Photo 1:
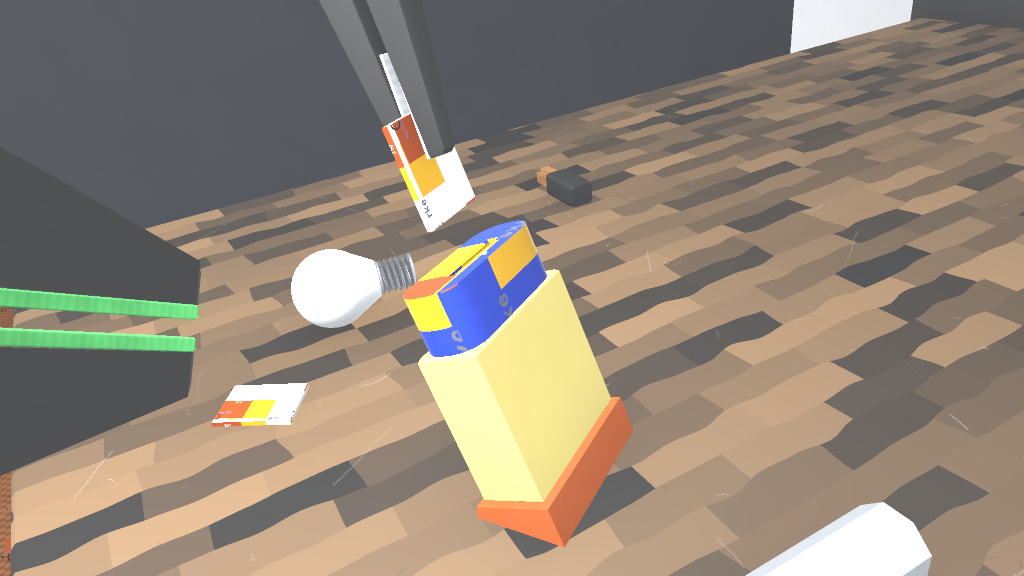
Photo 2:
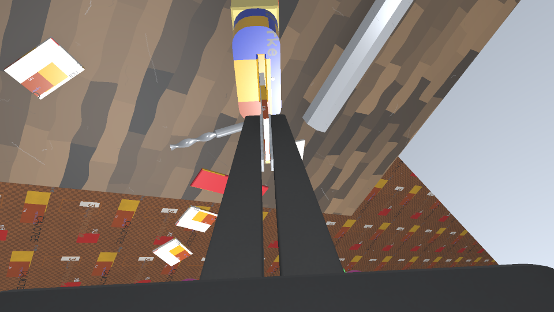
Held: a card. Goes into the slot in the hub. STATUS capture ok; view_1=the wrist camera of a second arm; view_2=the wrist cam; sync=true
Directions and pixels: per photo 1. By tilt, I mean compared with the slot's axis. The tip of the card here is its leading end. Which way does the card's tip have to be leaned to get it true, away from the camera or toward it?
Toward
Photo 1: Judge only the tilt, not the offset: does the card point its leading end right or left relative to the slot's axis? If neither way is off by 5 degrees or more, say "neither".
neither
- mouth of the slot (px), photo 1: (471, 256)
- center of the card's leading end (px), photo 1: (452, 214)
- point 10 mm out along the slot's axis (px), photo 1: (458, 226)
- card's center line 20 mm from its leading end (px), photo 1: (426, 152)
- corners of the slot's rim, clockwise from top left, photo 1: (445, 275), (487, 240), (495, 238), (453, 274)
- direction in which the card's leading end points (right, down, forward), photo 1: [0.36, 0.87, 0.34]
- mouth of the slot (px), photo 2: (262, 79)
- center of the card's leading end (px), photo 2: (262, 95)
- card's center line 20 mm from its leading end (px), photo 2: (265, 123)
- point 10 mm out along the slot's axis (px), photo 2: (262, 90)
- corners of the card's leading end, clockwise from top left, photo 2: (259, 72), (263, 72), (265, 116), (261, 116)
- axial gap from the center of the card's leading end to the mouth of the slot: 14 mm
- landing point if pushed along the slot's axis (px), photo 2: (261, 78)
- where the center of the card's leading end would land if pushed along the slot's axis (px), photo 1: (471, 256)
